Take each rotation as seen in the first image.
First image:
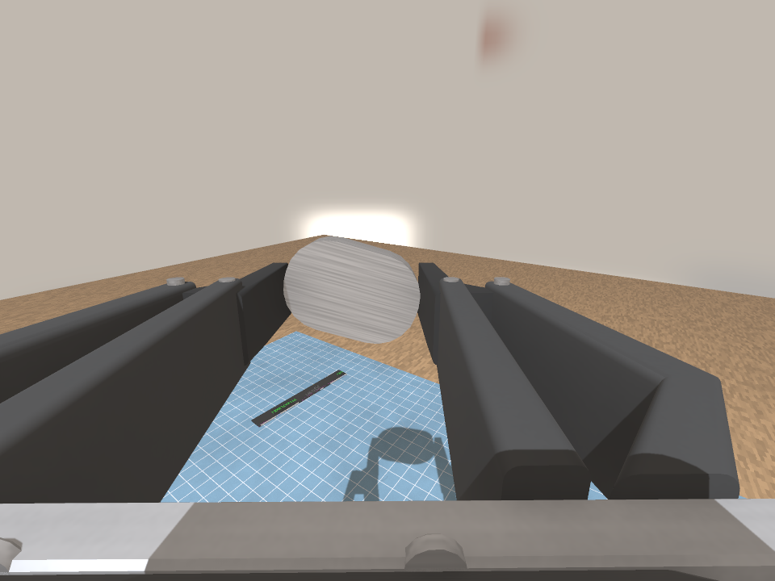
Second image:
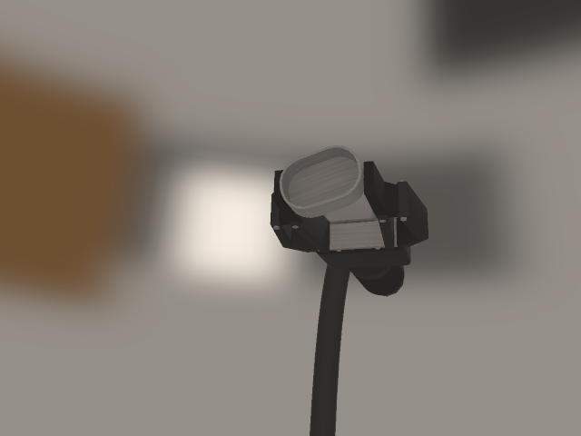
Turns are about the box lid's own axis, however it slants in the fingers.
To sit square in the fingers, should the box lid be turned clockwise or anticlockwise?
Anticlockwise

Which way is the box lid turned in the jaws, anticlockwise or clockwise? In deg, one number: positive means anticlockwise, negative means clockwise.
-16
